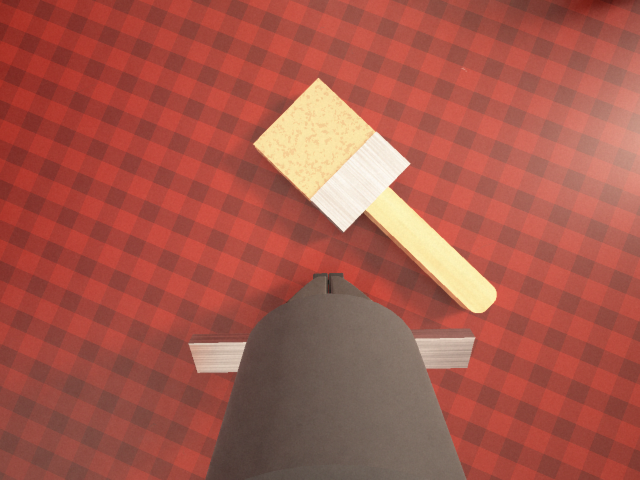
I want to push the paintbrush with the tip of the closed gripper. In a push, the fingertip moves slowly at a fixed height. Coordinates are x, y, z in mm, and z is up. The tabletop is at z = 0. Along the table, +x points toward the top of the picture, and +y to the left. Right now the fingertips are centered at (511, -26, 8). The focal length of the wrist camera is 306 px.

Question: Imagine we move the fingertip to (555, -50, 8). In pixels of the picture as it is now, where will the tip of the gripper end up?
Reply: (369, 200)

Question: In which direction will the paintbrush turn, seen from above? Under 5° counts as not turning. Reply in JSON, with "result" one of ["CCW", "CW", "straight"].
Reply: {"result": "straight"}

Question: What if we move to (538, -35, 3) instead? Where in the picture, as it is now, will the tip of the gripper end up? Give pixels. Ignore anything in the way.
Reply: (342, 230)

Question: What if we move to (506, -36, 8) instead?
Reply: (345, 287)
